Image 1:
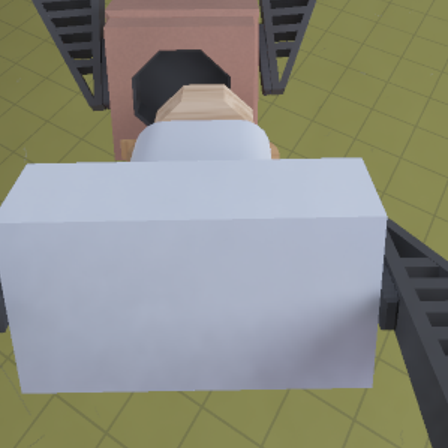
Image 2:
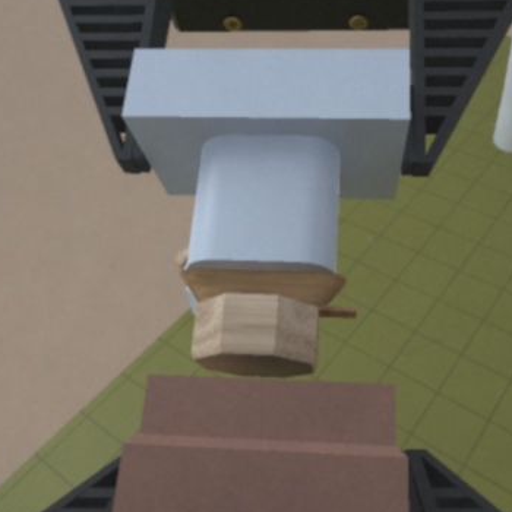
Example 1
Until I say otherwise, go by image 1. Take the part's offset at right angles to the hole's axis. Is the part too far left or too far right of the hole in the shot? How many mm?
Right, 6.5 mm
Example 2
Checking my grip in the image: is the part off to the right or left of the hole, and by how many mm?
Right, 6.5 mm
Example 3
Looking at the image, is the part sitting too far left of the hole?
No
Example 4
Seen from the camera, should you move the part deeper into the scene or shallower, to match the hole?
Shallower
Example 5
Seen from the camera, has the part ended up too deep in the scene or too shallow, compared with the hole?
Too deep
